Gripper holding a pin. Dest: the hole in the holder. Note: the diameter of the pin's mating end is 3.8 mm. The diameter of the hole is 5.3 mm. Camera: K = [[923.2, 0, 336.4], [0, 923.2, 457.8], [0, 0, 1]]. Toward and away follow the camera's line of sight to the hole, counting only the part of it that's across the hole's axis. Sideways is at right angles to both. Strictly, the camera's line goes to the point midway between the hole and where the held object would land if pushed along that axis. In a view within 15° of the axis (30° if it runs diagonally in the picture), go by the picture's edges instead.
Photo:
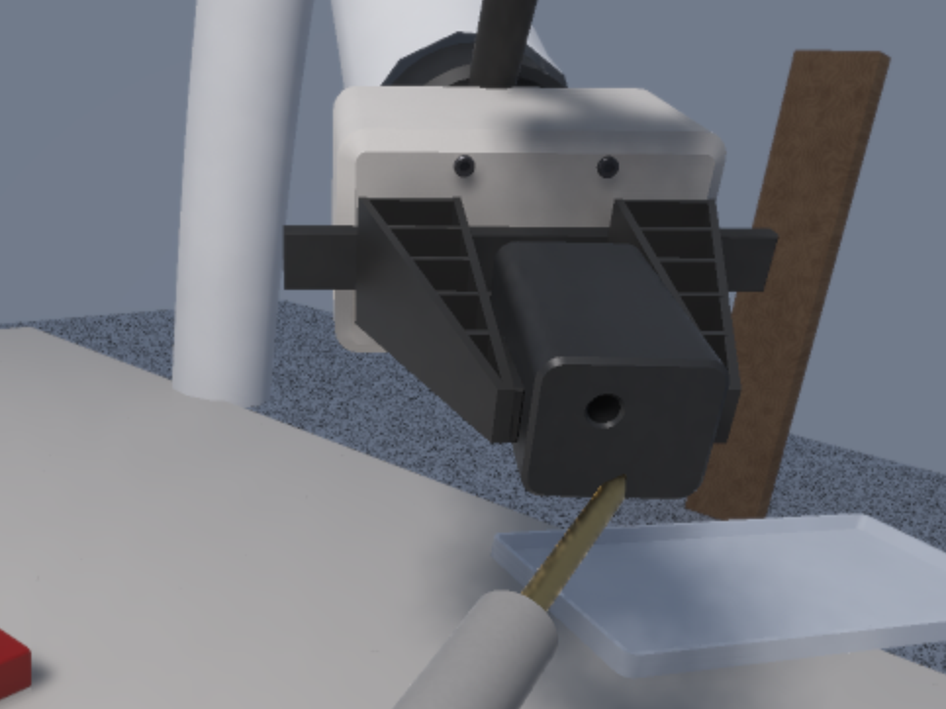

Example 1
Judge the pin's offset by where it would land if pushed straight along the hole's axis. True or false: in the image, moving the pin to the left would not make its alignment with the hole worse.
False

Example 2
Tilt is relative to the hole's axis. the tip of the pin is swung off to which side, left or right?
right

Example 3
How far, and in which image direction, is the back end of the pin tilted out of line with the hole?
27.4° to the left

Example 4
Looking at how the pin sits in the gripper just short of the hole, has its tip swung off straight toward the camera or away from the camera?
Its tip has swung 16.9° away from the camera.

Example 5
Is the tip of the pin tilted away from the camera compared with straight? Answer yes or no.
yes
